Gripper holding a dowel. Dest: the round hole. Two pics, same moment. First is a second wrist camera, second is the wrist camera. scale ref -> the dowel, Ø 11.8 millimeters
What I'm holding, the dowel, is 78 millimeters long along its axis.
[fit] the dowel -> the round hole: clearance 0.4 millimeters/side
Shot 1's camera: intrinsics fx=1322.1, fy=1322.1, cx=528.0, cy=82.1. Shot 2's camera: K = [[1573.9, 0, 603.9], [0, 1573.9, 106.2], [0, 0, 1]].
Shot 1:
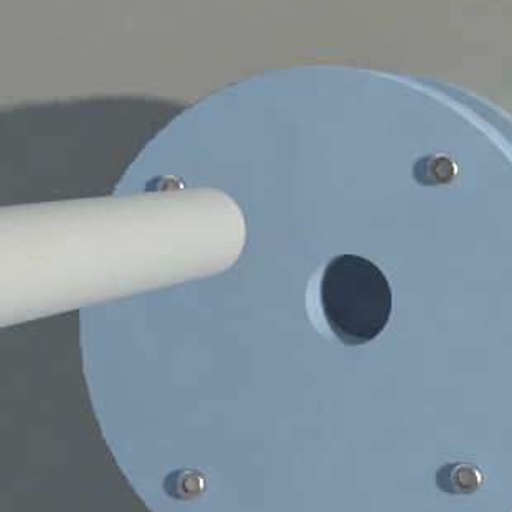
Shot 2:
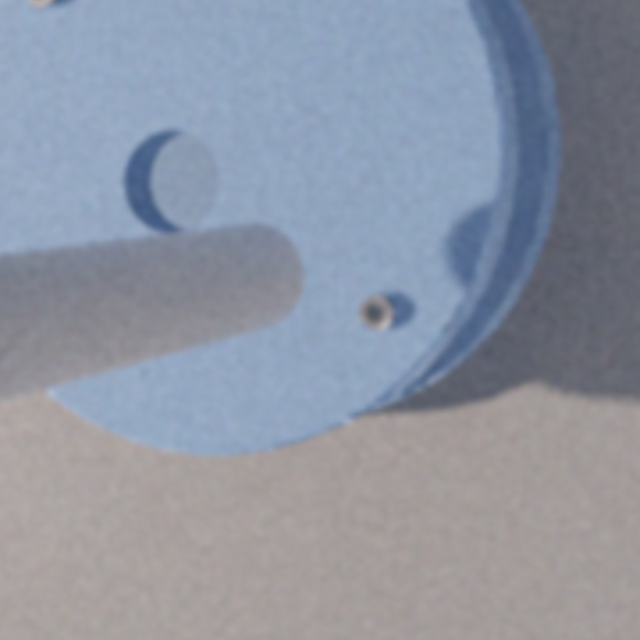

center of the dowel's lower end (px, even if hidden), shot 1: [206, 230]
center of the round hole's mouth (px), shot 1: [348, 300]
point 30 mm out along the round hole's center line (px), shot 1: [257, 335]
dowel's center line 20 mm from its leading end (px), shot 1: [130, 244]
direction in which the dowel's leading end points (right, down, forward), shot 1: [0.21, 0.03, 0.98]
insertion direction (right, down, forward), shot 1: [0.22, 0.02, 0.98]
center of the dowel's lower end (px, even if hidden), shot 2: [257, 275]
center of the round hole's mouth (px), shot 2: [170, 182]
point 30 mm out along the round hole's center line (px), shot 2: [26, 188]
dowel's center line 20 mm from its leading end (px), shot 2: [168, 293]
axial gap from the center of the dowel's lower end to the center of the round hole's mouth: 10.4 mm
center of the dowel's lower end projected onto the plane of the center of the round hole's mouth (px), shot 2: [295, 268]
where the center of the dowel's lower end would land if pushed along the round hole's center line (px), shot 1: [240, 224]
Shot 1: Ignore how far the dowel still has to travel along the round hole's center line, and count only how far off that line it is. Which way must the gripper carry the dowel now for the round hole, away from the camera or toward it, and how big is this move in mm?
Toward the camera, 12.8 mm.
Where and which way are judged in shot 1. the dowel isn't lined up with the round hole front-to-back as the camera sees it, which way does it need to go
forward, toward the camera
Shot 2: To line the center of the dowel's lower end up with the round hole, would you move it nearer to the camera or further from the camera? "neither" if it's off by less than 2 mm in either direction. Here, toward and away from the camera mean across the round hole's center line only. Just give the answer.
further
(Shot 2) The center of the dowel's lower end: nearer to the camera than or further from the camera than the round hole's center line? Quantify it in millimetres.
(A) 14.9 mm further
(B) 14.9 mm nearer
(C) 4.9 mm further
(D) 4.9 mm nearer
B
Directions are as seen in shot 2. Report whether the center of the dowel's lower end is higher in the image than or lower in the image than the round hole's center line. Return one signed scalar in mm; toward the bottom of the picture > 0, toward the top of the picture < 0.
11.8
